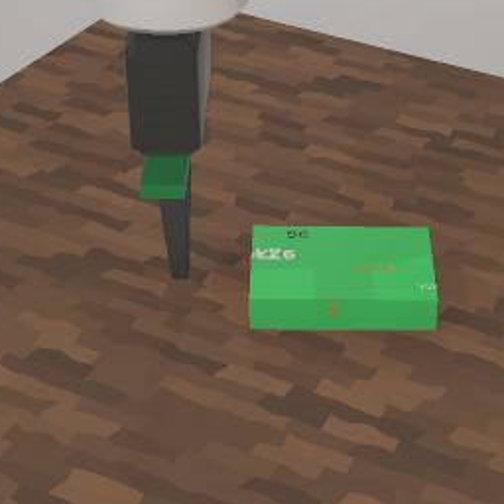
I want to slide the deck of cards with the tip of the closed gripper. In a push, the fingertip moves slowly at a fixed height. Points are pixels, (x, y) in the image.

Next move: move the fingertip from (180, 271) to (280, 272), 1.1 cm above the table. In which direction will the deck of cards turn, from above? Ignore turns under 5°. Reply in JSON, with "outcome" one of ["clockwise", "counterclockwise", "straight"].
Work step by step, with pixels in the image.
In the image, it goes mostly right.
The center of mass is at (341, 276). Projected to the push's height, it's at (342, 271).
The push's line passes through the center of mass.
Pushing right, through the center of mass, slides it with almost no turn.
Answer: {"outcome": "straight"}
